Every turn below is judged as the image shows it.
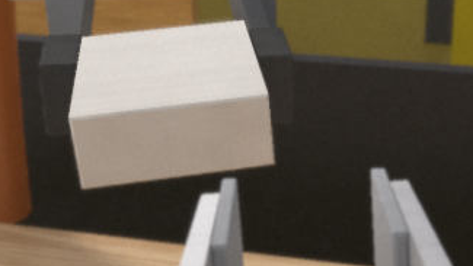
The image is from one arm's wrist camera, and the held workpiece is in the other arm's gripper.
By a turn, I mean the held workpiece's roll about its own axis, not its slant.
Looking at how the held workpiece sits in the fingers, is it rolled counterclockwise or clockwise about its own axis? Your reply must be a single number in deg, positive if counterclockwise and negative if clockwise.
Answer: 4
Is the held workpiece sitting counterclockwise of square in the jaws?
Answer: yes
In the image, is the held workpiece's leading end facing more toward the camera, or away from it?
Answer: toward
